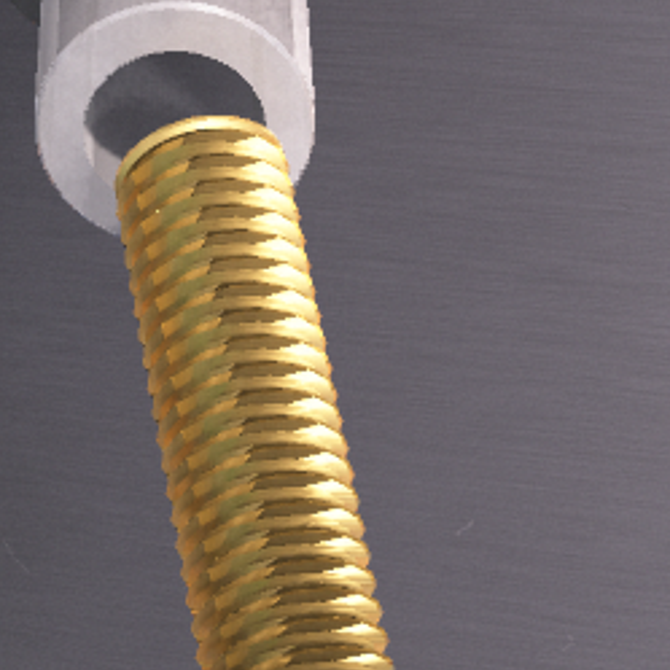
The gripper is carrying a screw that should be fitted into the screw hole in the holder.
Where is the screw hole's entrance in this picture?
(174, 134)
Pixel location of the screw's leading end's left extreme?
(118, 182)
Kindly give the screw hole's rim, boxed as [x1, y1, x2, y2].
[83, 51, 266, 210]
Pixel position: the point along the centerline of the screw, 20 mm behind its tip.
(236, 365)
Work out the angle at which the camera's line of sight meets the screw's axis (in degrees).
53
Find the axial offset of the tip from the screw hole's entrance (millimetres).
3
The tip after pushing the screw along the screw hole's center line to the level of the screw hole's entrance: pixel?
(198, 147)
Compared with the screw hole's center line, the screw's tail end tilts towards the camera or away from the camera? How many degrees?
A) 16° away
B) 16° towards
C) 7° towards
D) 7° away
A
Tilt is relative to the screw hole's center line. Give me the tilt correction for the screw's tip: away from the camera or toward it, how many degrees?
Away from the camera, 16°
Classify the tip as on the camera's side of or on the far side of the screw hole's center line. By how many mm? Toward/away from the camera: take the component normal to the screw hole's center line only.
1 mm to the far side
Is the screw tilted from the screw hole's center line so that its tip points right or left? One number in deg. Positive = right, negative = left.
-9
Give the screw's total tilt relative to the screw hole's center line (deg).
18
